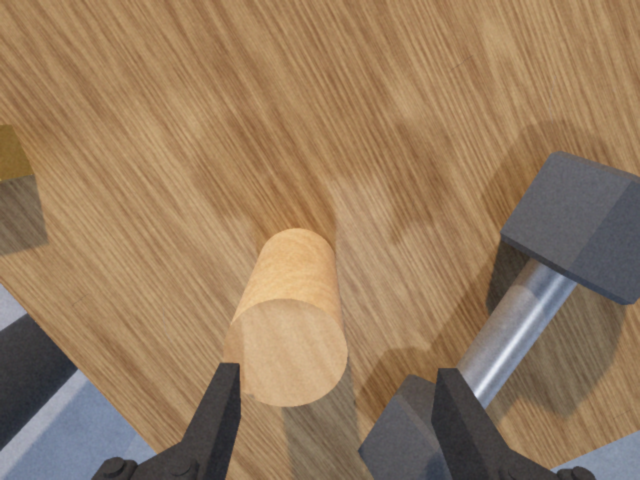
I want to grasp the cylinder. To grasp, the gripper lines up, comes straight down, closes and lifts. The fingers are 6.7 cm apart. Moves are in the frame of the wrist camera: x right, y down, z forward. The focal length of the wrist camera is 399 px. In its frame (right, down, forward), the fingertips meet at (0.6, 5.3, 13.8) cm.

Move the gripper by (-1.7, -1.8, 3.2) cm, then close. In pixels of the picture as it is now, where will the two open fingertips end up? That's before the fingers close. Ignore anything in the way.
(214, 319) and (371, 323)

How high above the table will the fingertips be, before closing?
6.5 cm

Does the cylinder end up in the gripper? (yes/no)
yes

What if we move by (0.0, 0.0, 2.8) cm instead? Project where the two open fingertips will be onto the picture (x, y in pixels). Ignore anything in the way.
(253, 365) and (415, 369)

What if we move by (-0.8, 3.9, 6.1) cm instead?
(248, 422) and (383, 425)

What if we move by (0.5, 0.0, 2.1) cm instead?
(263, 371) and (432, 375)

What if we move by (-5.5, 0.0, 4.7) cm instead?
(141, 352) and (286, 356)
